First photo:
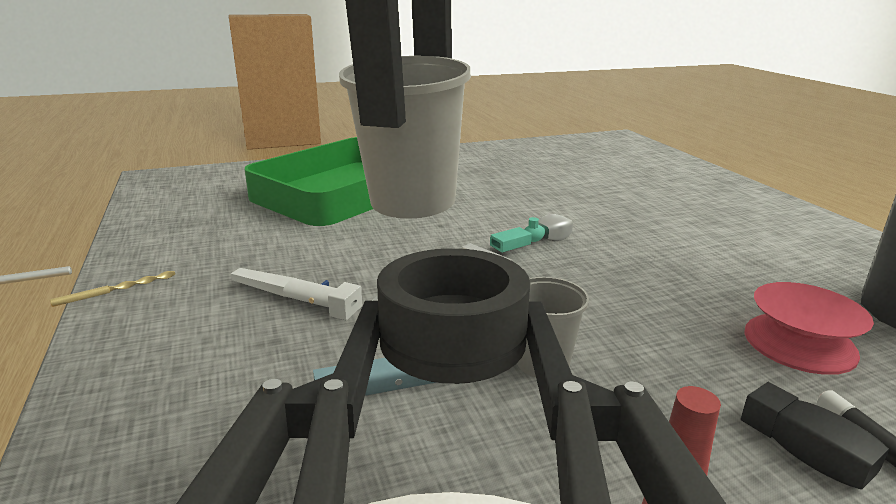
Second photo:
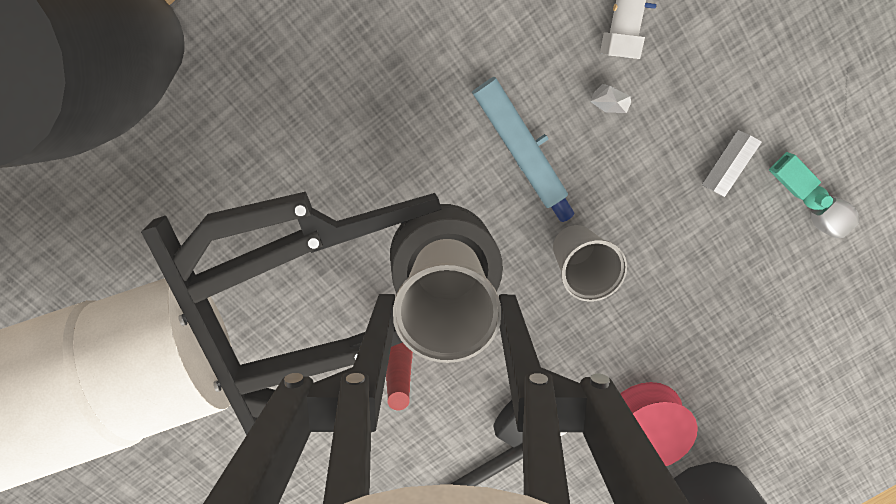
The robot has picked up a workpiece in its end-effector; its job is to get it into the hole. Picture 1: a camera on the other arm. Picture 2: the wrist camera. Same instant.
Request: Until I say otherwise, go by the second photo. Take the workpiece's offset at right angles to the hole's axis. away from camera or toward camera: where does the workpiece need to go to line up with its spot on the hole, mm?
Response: away from camera, 12.4 mm
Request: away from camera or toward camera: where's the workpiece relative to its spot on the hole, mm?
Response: toward camera, 12.4 mm
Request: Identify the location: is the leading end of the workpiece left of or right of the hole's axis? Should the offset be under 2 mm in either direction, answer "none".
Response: none
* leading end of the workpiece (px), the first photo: (413,199)
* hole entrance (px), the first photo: (453,277)
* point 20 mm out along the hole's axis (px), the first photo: (454,218)
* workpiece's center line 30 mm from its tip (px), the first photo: (407,100)
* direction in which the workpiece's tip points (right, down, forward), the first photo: [0.03, 0.86, 0.50]
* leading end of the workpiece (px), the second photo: (447,270)
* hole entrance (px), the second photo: (448,272)
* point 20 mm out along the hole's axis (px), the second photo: (454,291)
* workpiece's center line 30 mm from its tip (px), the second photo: (447,304)
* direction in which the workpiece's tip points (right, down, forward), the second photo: [0.00, -0.36, 0.93]
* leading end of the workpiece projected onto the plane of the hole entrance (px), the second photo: (439,247)
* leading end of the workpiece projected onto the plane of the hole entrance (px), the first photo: (414,277)
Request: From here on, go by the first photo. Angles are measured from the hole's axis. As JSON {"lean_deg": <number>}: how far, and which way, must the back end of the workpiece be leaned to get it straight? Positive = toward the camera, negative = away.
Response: {"lean_deg": -7}
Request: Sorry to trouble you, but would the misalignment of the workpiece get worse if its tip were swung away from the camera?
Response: Yes
